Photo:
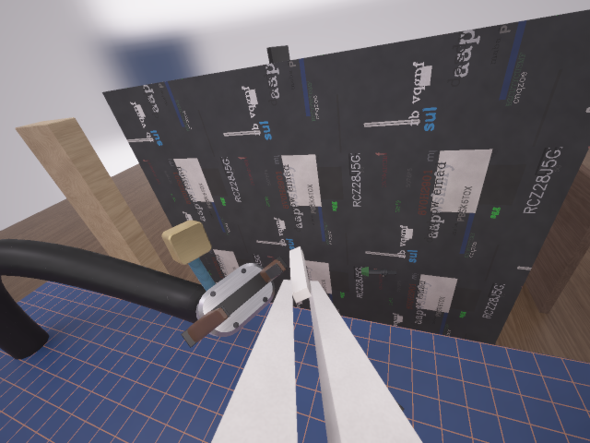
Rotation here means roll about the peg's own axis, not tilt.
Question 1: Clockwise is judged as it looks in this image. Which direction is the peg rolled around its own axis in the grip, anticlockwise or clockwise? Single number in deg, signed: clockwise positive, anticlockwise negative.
-27
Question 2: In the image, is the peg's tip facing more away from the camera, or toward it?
away
